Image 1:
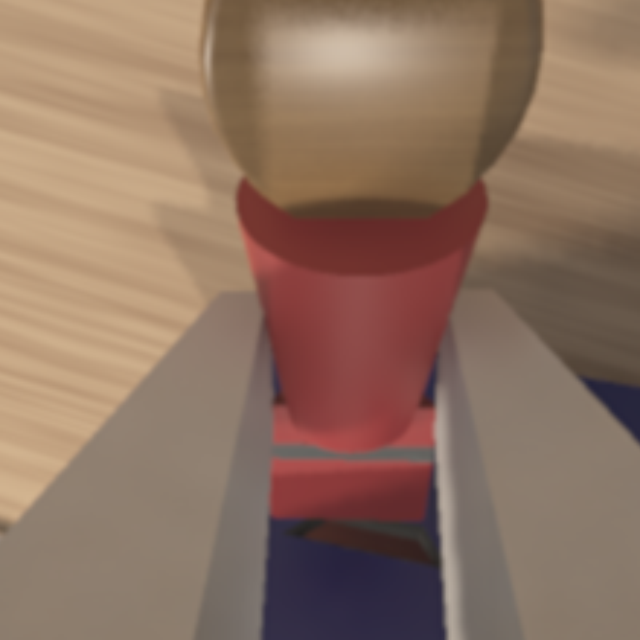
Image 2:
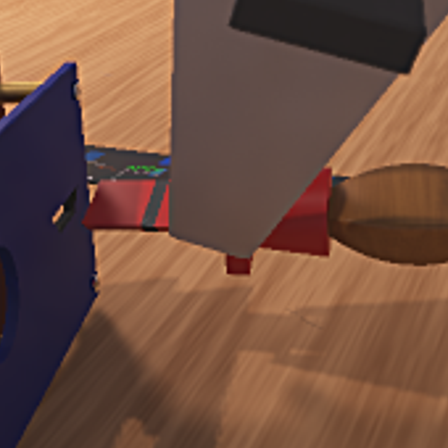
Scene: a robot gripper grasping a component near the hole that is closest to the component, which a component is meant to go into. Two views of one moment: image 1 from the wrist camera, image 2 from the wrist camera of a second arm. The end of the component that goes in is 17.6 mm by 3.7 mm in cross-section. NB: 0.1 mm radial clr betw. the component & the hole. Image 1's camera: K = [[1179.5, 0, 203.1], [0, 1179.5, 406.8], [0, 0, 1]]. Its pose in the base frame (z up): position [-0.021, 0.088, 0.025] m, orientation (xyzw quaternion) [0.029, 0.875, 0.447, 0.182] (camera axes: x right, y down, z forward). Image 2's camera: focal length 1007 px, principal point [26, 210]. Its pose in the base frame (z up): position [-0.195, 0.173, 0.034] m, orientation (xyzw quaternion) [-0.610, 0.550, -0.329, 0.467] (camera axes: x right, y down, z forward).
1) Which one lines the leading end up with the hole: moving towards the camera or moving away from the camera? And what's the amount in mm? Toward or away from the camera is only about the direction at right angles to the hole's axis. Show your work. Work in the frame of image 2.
Image 2: leading end at [91, 208], hole at [66, 212]
Image 1: leading end at [346, 505], hole at [370, 533]
Let g be the gap along the axis, d the offset away from image 2's camera, and s the offset downward in image 2
s ≈ -0.9 mm
In image 2 it looks 5.6 mm out along the axis: 0.96 g + 0.28 d = 5.6
In image 1 it looks -2.9 mm across the axis (right is positive): -0.85 d + 0.53 s = -2.9
Solving: g = 5.0 mm, d = 2.9 mm
Answer: 2.9 mm towards
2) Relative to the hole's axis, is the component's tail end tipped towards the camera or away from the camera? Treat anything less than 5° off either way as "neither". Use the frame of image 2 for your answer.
neither
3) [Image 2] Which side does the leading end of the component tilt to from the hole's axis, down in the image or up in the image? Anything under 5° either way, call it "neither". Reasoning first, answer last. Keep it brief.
Leading end at [91, 208]
50 mm back along its center line: [329, 211]
If it were straight, that would be at [330, 209]
The difference has a component of 2.0 px down in the image
At about 4.93 px/mm, that's 2.0 / 4.93 = 0.4 mm
Its tail end leans asin(0.4 / 50) = 0° that way
Answer: neither
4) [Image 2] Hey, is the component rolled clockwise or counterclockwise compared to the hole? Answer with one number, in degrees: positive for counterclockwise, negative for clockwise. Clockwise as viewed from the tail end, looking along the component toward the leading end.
13
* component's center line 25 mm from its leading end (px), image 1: [352, 378]
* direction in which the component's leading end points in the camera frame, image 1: [0.08, 0.58, 0.81]
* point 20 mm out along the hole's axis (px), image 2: [157, 213]
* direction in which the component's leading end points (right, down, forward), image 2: [-0.94, -0.01, 0.34]
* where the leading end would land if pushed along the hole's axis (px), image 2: [70, 208]
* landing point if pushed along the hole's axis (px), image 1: [346, 527]
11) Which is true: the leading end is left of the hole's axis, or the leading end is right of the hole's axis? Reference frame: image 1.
left
